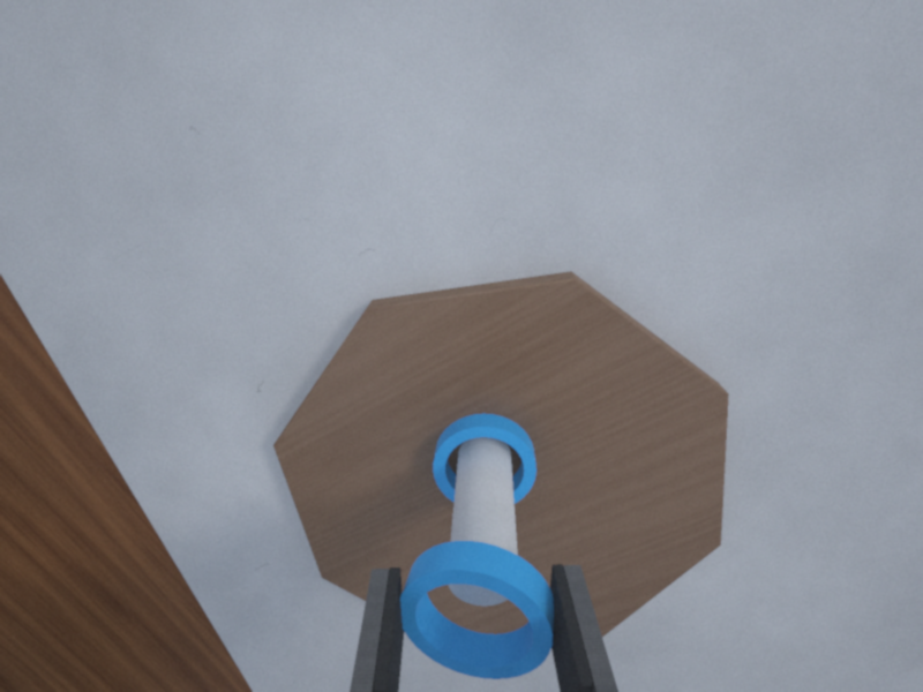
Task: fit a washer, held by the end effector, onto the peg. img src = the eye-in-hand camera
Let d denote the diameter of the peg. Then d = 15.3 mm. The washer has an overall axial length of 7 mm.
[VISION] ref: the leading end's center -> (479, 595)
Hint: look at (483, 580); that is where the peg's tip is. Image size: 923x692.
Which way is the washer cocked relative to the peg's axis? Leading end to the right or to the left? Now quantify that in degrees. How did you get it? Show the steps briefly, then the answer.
Leading end at (479, 595)
10 mm back along its center line: (469, 642)
If it were straight, that would be at (478, 642)
The difference has a component of 9.1 px to the left
At about 5.59 px/mm, that's 9.1 / 5.59 = 1.6 mm
Its rear end leans asin(1.6 / 10) = 9° that way, so its leading end points to the right
So: 9 degrees right

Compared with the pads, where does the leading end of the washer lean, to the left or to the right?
right

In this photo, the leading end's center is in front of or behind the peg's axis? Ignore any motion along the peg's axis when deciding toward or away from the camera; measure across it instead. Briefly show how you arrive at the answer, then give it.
Leading end at (479, 595), peg at (483, 580)
Gap along the axis ≈ 6.8 mm
Pushed straight on, it lands at (480, 567)
Its miss has a component of 12.5 px toward the viewer
Scale that way ≈ 3.5 px/mm
Offset = 12.5 / 3.5 = 3.6 mm
So: in front

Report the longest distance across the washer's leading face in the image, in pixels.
149

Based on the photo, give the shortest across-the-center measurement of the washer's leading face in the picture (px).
99

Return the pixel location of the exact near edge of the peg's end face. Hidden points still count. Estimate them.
(483, 553)

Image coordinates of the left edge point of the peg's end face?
(447, 578)

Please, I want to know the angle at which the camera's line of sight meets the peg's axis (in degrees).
48
